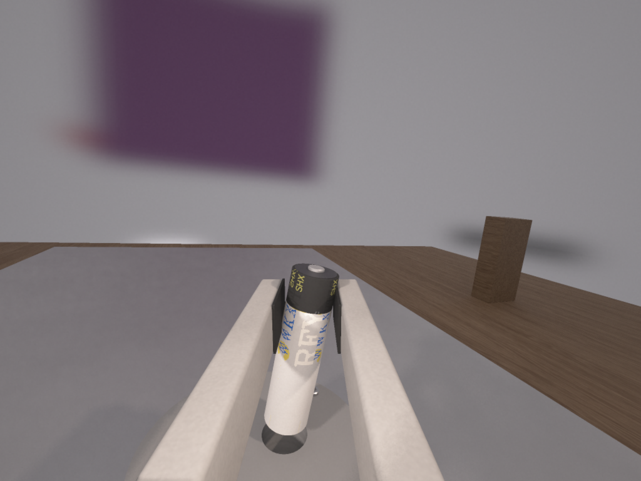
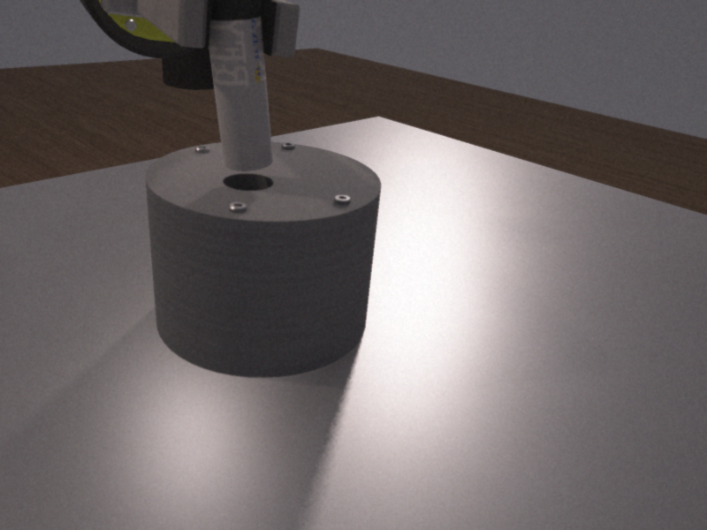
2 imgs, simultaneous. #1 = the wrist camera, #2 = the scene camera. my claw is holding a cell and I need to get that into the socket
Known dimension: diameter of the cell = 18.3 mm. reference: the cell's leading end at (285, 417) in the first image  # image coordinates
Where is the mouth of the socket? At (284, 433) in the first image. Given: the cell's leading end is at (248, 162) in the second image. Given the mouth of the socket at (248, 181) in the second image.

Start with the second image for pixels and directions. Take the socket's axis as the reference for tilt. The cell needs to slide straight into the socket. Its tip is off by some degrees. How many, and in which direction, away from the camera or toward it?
2 degrees, away from the camera.
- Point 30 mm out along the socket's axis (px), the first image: (289, 369)
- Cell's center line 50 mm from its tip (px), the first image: (308, 306)
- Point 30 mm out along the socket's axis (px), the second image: (248, 102)
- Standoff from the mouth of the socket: 8 mm
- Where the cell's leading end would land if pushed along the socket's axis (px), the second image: (248, 182)
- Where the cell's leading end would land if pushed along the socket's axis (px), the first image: (284, 432)
